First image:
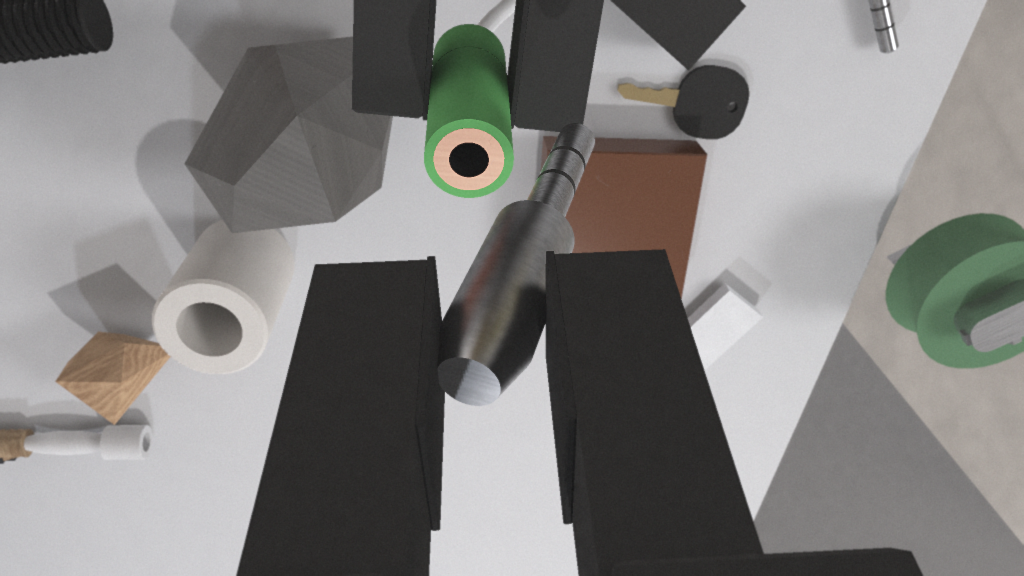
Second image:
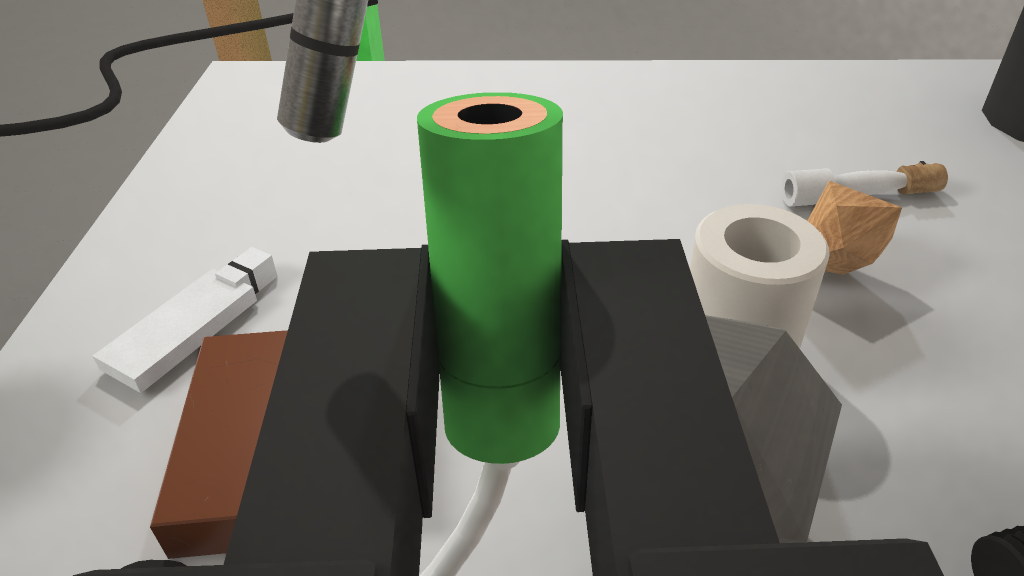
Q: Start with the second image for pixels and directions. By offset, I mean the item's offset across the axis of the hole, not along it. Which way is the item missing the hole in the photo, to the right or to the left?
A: It's missing it to the left.
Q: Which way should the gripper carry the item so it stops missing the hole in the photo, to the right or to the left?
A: It should carry it to the right.
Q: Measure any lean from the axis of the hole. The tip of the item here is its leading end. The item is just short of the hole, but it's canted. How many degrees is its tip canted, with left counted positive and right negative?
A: +18.2°
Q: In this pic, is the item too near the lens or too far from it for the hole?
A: Too near
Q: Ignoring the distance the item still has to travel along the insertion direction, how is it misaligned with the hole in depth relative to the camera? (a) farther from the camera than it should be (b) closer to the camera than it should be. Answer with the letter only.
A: b
